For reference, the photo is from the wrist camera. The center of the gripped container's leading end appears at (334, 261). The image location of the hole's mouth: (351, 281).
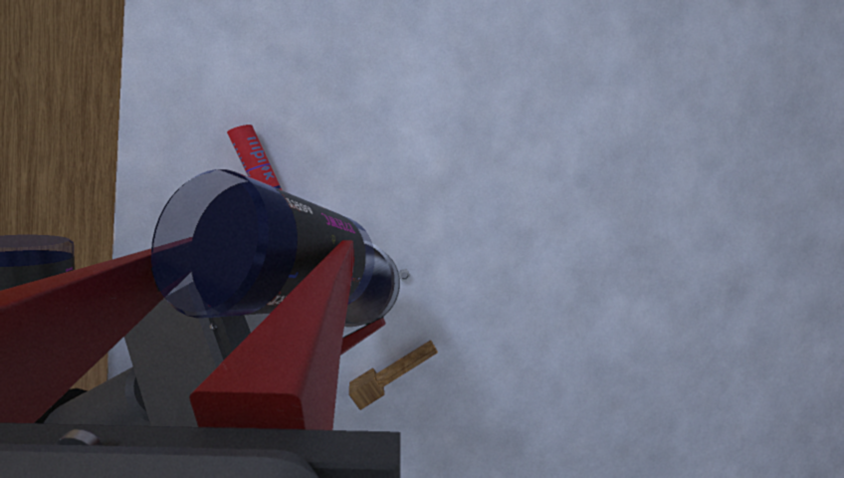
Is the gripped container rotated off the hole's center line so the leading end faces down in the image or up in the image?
up
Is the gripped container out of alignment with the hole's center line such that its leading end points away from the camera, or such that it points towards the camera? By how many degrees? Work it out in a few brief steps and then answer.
Leading end at (334, 261)
50 mm back along its center line: (265, 250)
If it were straight, that would be at (292, 246)
The difference has a component of 25.9 px away from the camera
At about 2.36 px/mm, that's 25.9 / 2.36 = 11.0 mm
Its tail end leans asin(11.0 / 50) = 13° that way, so its leading end points towards the camera
Answer: towards, 13°
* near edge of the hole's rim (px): (389, 293)
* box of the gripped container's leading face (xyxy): [299, 220, 372, 304]
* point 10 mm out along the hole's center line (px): (346, 280)
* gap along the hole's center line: 33.2 mm
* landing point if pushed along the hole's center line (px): (352, 268)
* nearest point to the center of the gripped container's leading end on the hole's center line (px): (333, 277)
